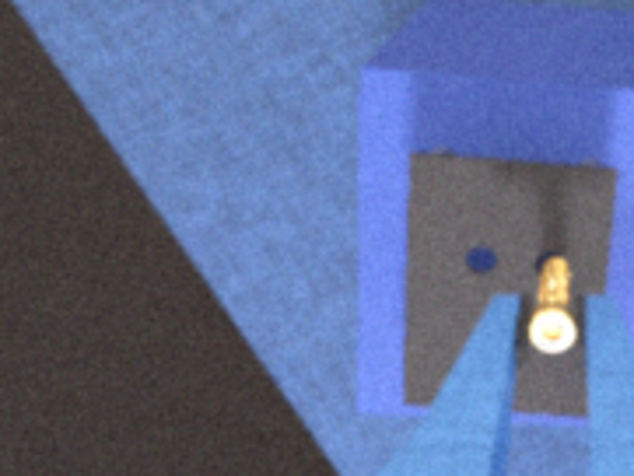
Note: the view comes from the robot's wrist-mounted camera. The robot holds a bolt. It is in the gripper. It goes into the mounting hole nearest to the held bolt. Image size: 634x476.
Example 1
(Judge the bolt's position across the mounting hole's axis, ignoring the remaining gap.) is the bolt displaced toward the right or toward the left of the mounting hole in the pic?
toward the right

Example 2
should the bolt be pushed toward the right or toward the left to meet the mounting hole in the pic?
toward the left
